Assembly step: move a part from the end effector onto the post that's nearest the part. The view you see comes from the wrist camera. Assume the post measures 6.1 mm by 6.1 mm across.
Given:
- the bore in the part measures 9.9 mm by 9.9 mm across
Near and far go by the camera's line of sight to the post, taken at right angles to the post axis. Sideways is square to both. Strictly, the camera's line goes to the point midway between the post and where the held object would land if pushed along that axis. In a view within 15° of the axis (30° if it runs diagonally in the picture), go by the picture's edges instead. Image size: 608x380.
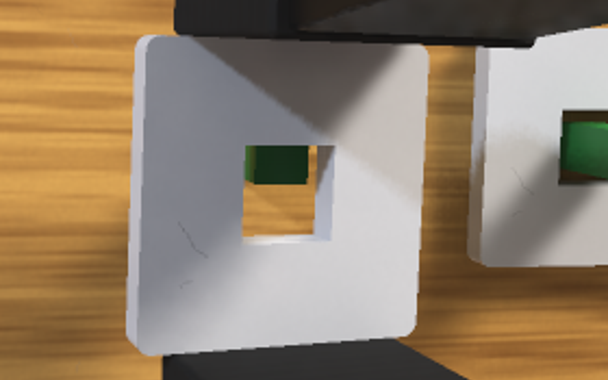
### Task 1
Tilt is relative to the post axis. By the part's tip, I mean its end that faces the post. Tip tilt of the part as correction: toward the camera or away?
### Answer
As correction, the tip should be tilted 7° away from the camera.

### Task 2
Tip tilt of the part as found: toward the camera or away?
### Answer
As found, the tip is tilted 7° toward the camera.

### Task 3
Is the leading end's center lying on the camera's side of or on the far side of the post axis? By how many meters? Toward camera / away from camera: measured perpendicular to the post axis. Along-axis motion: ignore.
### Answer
camera's side, 0.0011 m

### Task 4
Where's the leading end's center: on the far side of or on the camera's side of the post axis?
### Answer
camera's side

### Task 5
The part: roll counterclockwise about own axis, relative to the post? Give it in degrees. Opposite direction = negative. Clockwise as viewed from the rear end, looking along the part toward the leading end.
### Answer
0
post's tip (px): (281, 156)
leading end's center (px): (272, 188)
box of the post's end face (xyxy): [254, 128, 309, 184]
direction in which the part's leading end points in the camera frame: [-0.35, -0.07, 0.93]
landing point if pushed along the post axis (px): (260, 182)
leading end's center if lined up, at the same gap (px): (295, 161)
